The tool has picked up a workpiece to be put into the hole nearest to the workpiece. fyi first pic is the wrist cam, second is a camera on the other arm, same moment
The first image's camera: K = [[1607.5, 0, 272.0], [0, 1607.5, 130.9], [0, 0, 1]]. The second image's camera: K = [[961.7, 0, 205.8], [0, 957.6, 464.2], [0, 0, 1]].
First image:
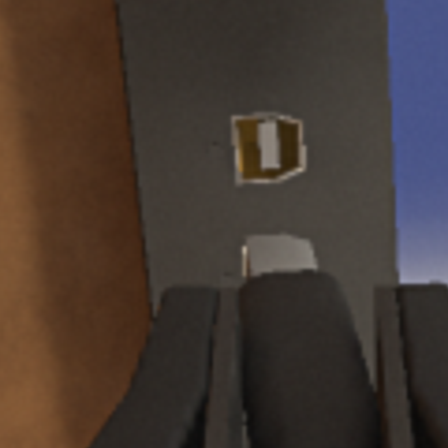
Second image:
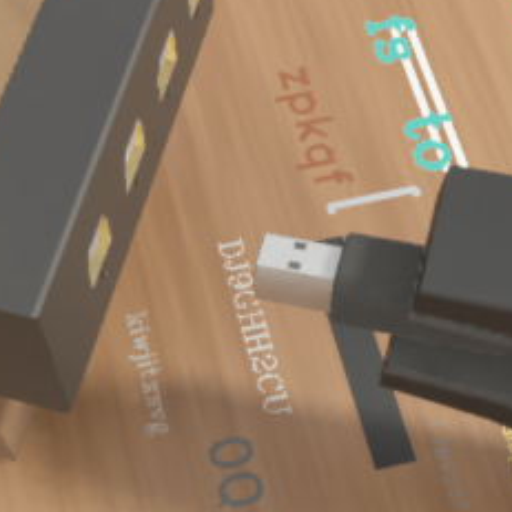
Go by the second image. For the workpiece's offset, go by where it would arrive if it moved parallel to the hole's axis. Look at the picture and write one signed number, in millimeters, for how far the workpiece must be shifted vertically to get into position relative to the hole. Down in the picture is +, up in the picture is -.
+4 mm

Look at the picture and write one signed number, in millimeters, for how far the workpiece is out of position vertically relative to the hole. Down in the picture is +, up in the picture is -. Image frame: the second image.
-4 mm

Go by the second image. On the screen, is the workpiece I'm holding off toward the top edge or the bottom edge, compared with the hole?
top

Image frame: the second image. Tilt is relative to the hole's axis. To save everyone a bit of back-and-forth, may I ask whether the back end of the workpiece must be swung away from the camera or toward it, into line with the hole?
Away

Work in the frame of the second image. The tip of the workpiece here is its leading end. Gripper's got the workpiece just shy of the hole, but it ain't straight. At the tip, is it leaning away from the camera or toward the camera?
Away

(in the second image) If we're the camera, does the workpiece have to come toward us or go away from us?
toward us

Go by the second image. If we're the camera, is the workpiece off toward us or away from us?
away from us

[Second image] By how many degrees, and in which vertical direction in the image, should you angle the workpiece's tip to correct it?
3° up

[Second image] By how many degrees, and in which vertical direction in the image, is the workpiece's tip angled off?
3° down

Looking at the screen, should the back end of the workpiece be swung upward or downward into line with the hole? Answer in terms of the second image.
downward
